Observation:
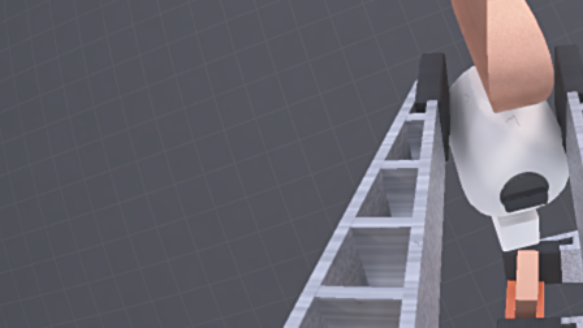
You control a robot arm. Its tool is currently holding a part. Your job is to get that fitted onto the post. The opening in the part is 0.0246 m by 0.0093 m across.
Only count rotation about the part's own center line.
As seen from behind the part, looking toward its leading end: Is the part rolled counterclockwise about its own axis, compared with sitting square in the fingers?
Yes
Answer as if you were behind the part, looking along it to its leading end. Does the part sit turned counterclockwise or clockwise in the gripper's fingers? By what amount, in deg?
13° counterclockwise
